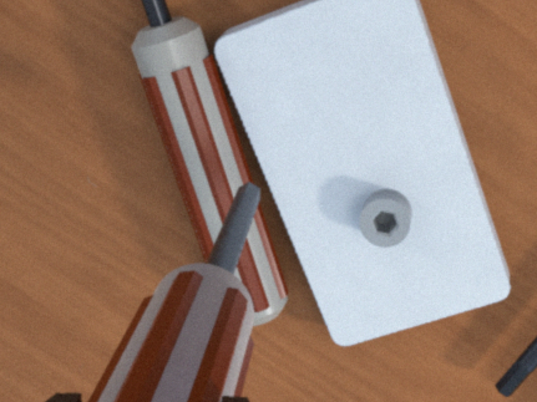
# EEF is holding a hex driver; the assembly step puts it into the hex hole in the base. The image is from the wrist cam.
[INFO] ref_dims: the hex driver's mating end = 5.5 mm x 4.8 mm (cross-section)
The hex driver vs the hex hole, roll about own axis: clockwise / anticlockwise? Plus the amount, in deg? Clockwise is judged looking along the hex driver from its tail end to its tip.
clockwise, 22°
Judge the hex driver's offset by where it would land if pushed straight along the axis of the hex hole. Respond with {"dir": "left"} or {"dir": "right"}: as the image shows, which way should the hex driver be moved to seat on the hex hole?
{"dir": "right"}
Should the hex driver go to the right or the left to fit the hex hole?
It should go to the right.
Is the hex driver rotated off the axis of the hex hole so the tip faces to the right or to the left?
left
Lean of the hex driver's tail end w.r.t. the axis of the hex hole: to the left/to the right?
right
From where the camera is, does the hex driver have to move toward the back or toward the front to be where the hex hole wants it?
back
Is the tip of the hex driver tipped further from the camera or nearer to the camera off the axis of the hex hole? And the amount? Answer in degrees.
further, 6°
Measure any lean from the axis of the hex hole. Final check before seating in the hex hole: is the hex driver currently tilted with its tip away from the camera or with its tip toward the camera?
It is tilted with its tip 6° away from the camera.
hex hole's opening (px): (384, 223)
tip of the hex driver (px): (249, 193)
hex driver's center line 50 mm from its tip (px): (224, 257)
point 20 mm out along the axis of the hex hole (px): (378, 253)
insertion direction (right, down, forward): [0.12, -0.49, 0.86]
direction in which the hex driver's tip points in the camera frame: [0.04, -0.42, 0.91]
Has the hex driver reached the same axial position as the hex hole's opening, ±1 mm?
no
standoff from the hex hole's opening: 20.4 mm
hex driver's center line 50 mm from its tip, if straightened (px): (204, 278)
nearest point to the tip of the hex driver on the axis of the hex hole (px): (378, 254)
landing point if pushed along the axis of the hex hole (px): (263, 165)
